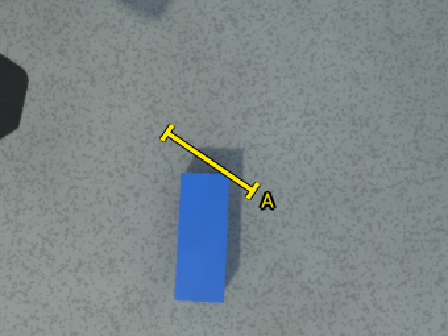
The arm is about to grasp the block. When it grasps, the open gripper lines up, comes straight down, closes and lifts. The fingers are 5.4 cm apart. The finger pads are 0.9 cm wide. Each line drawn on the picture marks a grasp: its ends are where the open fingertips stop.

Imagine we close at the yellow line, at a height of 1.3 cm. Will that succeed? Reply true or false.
false
